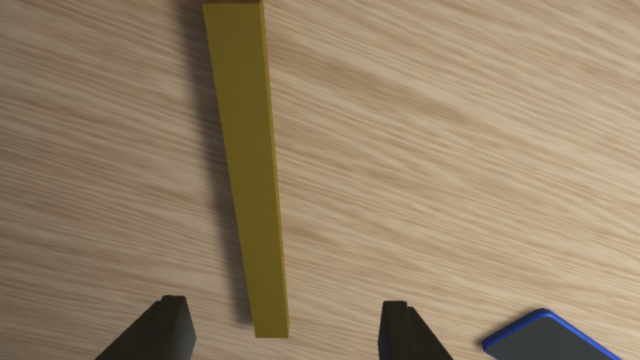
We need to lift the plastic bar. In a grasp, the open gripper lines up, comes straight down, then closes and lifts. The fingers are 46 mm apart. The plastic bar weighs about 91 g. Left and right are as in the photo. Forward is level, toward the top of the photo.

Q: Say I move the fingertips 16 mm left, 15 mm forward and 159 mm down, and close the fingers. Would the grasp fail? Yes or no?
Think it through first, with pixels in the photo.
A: Open fingertips: (237, 44) and (324, 45)
Their height above the table: 9 mm
Way in: a finger hits the plastic bar at (227, 62).
Answer: Yes

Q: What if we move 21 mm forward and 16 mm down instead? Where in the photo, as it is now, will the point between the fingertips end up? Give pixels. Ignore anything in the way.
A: (286, 213)

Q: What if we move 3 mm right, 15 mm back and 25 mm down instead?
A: (306, 280)

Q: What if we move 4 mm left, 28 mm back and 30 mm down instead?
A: (286, 297)

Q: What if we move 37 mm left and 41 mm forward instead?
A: (84, 182)

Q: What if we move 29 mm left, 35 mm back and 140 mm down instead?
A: (259, 145)
